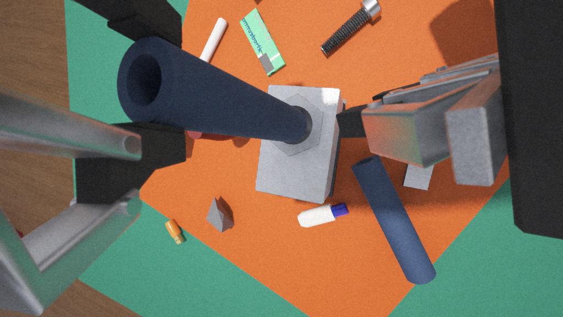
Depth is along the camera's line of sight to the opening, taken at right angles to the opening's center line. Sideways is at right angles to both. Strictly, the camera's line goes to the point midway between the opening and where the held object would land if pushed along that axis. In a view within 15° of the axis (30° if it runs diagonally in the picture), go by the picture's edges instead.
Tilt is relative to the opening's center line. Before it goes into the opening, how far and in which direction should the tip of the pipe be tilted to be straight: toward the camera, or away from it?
6° away from the camera
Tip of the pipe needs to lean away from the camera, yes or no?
Yes
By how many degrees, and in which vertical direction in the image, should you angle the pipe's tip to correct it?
3° down
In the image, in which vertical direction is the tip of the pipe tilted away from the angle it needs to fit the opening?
Up
